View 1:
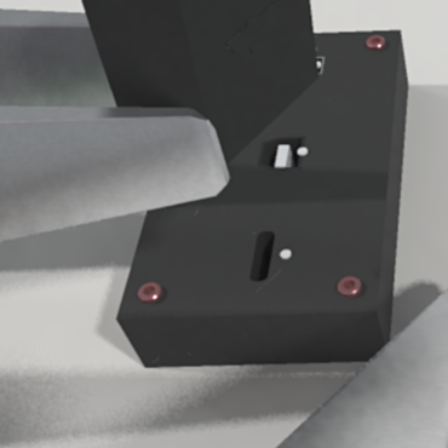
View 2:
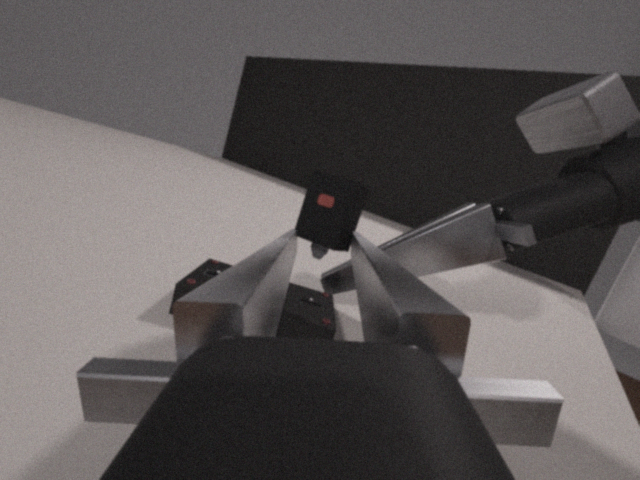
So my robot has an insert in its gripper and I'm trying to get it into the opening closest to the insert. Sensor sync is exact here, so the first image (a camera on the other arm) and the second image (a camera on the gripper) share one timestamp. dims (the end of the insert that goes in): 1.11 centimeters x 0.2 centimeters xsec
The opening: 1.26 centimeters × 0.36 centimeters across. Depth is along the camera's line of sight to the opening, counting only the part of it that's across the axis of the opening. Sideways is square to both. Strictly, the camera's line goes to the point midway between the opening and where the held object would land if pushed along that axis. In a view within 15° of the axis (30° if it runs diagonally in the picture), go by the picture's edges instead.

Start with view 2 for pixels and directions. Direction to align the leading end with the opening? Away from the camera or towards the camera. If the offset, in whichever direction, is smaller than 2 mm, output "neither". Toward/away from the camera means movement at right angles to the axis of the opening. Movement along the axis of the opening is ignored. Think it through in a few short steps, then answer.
View 2: leading end at [316, 258], opening at [310, 302]
View 1: leading end at [232, 139], opening at [262, 255]
Let g be the gap along the axis, d the offset away from view 2's camera, and s the offset to the right in view 2
s ≈ -5.0 mm
In view 2 it looks 24.1 mm out along the axis: 0.93 g + 0.38 d + 0.01 s = 24.1
In view 1 it looks 1.9 mm across the axis (right is positive): 0.89 d - 0.45 s = 1.9
Solving: g = 26.1 mm, d = -0.4 mm
Answer: neither
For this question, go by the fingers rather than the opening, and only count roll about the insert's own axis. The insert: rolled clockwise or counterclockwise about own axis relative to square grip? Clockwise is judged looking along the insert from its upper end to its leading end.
Clockwise
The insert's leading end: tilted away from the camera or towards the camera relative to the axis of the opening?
Towards
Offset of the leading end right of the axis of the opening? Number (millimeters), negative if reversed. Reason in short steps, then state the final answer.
Leading end at [316, 258], opening at [310, 302]
Gap along the axis ≈ 26.2 mm
Pushed straight in, it lands at [302, 300]
Its miss has a component of 8.6 px left
Scale that way ≈ 1.72 px/mm
Offset = 8.6 / 1.72 = 5.0 mm
Answer: -5.0
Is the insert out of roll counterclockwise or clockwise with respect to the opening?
Clockwise
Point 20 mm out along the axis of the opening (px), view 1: [236, 184]
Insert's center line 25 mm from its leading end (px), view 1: [206, 22]
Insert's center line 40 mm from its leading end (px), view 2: [338, 190]
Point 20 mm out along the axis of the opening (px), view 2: [321, 271]
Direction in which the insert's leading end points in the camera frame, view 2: [-0.31, 0.95, 0.10]
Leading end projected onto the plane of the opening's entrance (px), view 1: [265, 236]
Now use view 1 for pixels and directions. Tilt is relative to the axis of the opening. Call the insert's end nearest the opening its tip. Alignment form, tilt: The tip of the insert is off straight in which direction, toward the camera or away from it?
The tip is off straight by 3° away from the camera.
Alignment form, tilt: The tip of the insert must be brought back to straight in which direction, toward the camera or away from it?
The tip must be brought back 3° toward the camera.
